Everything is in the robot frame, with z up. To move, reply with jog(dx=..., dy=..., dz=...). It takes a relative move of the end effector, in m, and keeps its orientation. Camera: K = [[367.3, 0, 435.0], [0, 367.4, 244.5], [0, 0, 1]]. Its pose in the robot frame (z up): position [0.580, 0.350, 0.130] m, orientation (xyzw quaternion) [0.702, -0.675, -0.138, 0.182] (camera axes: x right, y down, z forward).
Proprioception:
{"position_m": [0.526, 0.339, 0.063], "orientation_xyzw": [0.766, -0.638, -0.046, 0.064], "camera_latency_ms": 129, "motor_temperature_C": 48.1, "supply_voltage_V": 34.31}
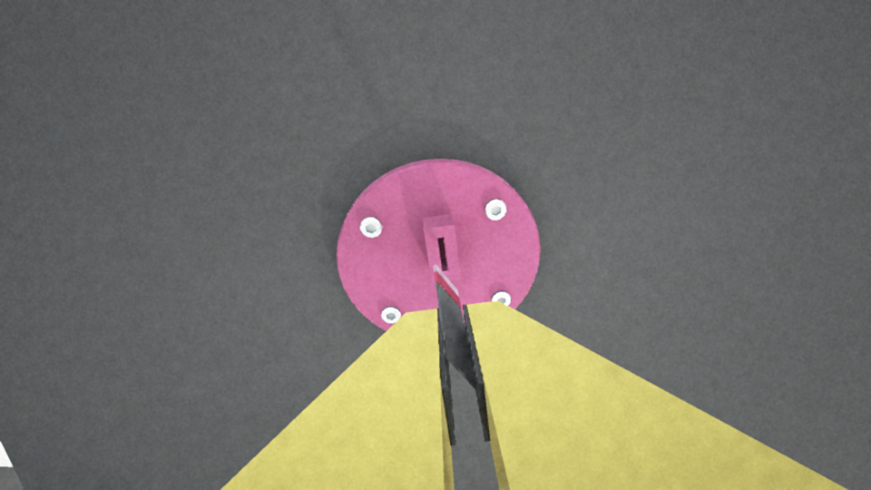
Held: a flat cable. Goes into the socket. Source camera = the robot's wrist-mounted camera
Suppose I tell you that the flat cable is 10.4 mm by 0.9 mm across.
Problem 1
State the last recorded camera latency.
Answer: 129 ms

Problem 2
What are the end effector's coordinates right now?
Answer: [0.526, 0.339, 0.063]
